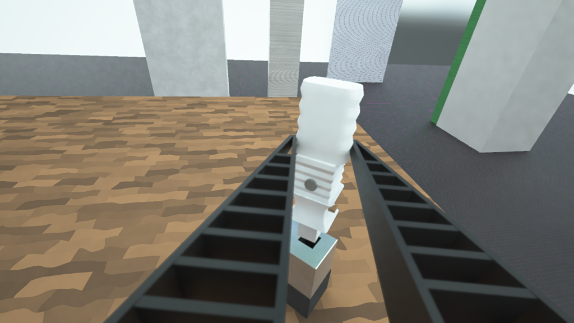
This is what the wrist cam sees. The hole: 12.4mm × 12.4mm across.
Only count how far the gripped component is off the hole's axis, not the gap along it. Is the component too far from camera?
No
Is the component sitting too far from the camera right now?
No
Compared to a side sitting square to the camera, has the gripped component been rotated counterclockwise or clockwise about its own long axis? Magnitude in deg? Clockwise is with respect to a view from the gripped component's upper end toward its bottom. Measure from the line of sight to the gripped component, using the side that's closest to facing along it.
clockwise, 17.0°
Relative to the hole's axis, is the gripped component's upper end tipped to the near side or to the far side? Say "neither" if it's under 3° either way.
neither
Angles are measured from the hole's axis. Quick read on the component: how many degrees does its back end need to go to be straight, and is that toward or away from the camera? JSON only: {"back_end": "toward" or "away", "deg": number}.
{"back_end": "toward", "deg": 2.1}
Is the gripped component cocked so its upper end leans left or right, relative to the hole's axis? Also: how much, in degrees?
right, 0.2°
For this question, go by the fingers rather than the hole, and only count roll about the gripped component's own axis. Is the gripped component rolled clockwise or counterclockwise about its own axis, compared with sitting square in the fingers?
clockwise
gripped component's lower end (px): [309, 233]
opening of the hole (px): [309, 238]
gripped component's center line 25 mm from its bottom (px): [314, 201]
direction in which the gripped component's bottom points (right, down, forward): [-0.07, 0.87, 0.50]
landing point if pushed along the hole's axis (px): [306, 256]
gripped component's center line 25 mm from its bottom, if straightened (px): [314, 202]
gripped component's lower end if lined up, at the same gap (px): [313, 216]
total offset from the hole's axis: 15.3 mm
